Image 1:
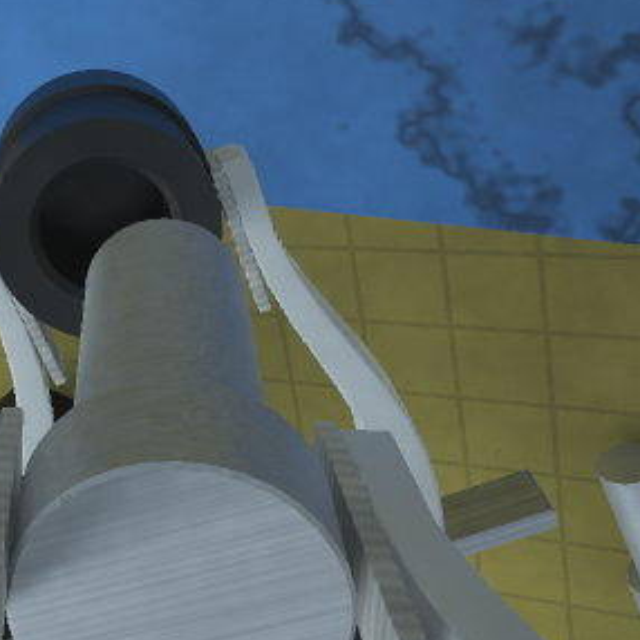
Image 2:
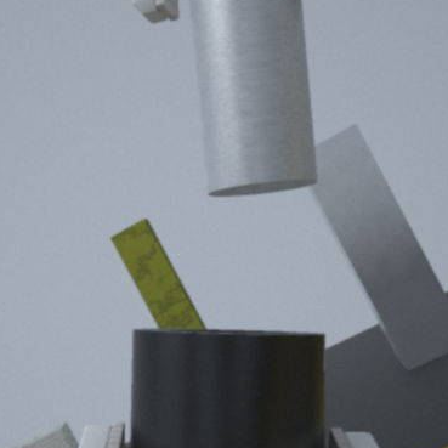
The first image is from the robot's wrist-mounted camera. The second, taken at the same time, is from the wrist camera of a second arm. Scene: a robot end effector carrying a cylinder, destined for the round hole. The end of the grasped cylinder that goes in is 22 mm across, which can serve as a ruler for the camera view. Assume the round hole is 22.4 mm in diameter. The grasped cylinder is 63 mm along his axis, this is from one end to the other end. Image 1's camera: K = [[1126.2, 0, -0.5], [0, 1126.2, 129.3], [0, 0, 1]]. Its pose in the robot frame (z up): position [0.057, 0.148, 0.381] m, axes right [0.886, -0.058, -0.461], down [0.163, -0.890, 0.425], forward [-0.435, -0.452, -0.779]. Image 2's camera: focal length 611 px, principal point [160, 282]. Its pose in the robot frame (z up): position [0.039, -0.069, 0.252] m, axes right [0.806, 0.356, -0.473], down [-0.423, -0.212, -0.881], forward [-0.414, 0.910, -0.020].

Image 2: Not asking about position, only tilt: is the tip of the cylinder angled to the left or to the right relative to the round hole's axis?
Right

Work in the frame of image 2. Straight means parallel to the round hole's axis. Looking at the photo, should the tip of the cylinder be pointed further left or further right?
It should be pointed further left.

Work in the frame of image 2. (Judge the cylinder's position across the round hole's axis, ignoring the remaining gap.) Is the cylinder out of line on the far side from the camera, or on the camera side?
On the camera side, 2.0 mm.

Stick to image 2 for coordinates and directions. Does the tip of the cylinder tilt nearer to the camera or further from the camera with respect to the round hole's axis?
Further

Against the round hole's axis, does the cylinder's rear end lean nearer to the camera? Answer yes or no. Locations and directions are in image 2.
Yes
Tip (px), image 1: [164, 290]
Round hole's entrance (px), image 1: [105, 230]
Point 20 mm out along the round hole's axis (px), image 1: [112, 269]
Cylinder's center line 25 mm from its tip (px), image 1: [168, 385]
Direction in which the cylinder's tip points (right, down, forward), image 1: [0.12, -0.32, 0.94]
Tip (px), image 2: [261, 188]
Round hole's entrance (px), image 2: [227, 331]
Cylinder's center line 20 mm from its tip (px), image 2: [252, 89]
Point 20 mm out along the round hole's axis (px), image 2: [228, 233]
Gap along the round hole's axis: 28.9 mm
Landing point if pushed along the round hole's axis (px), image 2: [260, 332]
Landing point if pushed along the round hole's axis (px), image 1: [147, 231]
